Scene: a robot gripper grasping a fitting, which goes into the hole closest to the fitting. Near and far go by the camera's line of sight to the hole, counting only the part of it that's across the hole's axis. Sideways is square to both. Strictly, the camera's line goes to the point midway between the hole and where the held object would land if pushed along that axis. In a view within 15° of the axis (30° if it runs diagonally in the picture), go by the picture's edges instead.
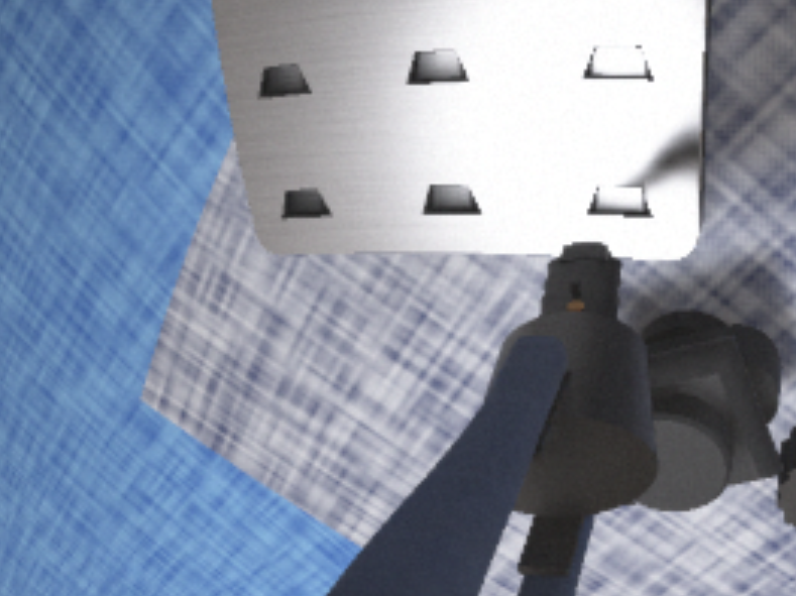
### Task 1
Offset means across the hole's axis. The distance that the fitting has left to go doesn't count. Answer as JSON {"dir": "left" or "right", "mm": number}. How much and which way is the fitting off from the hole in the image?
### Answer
{"dir": "left", "mm": 2}
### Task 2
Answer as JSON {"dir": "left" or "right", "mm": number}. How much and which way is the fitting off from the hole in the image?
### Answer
{"dir": "left", "mm": 2}
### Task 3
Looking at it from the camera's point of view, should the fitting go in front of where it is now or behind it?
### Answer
front
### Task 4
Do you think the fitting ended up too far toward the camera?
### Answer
No
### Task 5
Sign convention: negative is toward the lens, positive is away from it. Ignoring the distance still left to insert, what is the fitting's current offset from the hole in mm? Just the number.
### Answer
4
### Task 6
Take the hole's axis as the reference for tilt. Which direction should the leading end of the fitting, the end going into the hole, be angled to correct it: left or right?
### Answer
right
